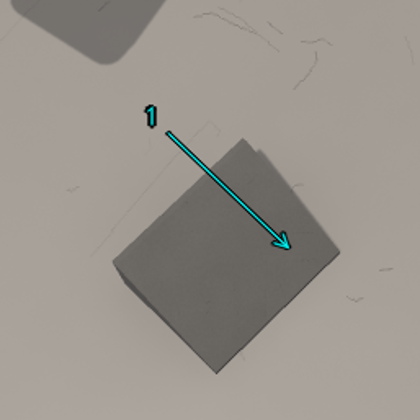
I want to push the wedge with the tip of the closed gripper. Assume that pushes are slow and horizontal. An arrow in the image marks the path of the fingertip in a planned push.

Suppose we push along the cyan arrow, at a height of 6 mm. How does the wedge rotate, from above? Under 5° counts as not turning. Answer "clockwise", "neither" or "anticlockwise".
clockwise
